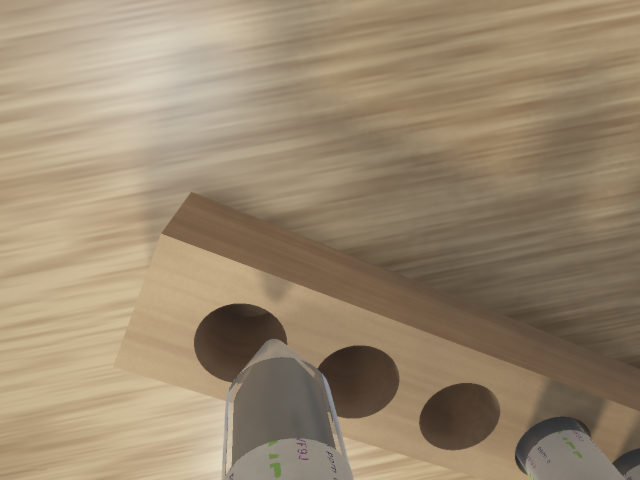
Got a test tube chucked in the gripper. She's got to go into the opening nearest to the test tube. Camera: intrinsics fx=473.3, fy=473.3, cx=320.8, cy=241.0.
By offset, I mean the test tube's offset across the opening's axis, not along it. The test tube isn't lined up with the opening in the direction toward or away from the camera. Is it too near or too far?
Too near
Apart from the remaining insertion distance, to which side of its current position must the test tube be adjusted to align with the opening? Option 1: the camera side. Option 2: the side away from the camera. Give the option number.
2
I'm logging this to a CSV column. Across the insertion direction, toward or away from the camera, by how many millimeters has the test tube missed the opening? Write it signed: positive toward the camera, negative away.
5.0
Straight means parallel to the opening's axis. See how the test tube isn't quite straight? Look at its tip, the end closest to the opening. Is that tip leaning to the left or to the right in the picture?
Left
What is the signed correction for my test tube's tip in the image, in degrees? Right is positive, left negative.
4°
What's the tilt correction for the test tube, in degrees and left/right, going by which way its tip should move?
4° right
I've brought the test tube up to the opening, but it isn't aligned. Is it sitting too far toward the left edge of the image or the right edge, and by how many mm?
The right edge, 7.6 mm
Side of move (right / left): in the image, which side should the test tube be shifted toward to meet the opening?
Left
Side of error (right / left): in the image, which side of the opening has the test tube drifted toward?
Right
